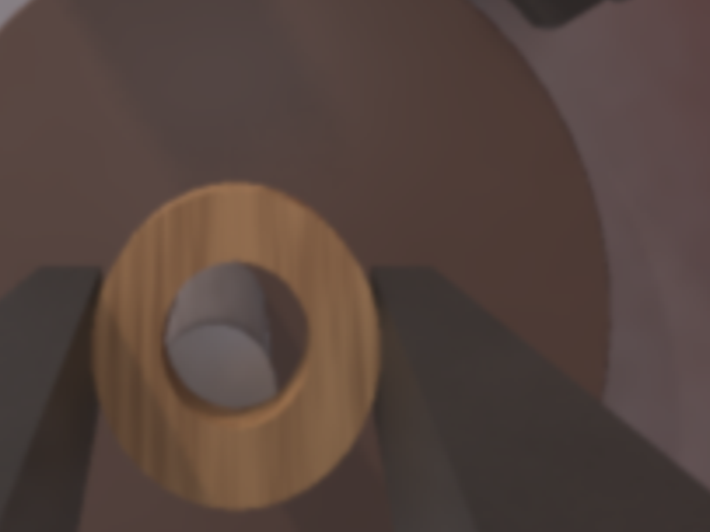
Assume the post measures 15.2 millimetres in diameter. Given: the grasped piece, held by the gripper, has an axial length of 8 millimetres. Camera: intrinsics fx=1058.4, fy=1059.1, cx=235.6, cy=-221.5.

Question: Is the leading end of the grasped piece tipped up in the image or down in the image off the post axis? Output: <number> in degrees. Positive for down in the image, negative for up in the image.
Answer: 0
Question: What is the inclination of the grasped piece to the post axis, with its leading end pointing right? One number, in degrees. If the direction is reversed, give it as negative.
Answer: 0
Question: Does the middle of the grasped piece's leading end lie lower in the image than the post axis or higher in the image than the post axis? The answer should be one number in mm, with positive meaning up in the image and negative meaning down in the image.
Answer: 7
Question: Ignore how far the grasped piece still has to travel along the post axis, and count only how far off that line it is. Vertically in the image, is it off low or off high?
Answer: High
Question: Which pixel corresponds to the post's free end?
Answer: (214, 392)
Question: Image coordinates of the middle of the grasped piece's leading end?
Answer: (236, 327)
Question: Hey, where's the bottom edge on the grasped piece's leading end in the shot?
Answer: (236, 482)
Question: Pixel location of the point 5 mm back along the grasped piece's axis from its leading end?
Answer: (236, 336)
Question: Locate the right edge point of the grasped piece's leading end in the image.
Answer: (371, 327)
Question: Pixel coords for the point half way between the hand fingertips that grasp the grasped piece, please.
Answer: (236, 327)
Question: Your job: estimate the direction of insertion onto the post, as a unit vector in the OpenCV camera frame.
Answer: [0.00, 0.28, 0.96]
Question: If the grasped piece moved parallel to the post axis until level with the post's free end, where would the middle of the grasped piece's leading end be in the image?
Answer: (236, 327)
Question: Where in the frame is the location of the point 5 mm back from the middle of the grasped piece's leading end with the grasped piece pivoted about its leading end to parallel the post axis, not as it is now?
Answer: (236, 336)
